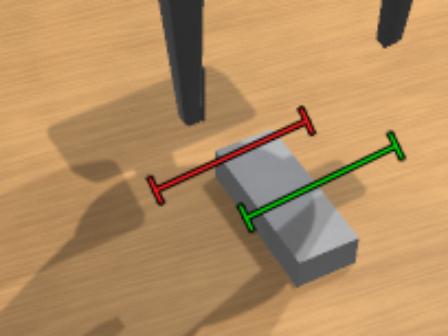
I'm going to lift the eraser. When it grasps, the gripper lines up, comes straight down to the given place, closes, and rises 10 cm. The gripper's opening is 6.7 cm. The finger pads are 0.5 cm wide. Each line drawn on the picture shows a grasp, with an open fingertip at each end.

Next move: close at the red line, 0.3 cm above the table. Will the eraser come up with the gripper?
No
